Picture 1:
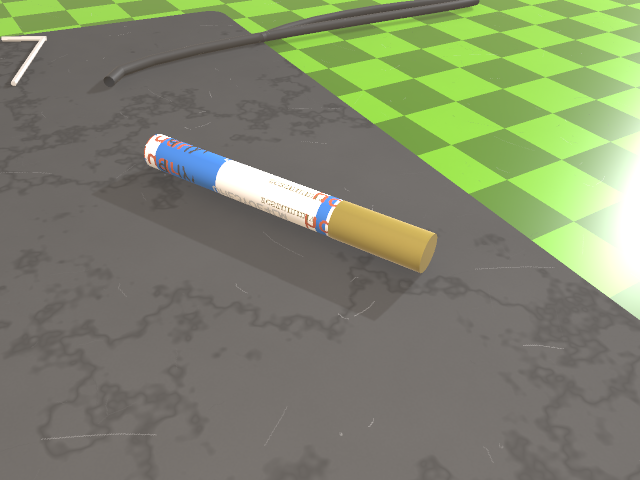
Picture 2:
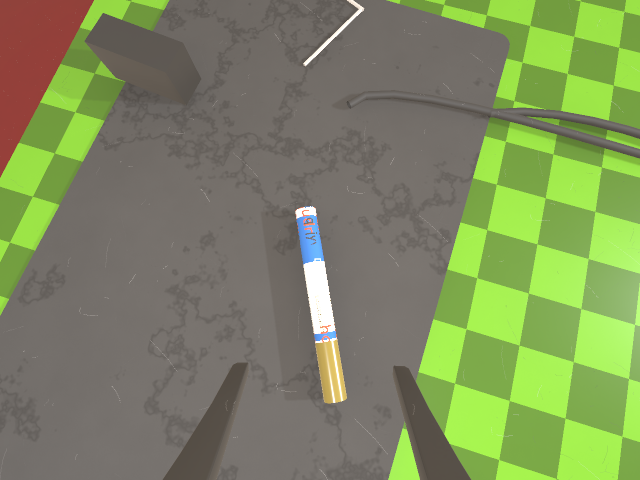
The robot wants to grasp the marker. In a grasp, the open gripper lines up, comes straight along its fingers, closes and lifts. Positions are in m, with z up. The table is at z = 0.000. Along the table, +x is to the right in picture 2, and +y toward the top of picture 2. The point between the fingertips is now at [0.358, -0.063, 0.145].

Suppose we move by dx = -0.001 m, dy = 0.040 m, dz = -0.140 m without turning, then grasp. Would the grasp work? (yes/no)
yes
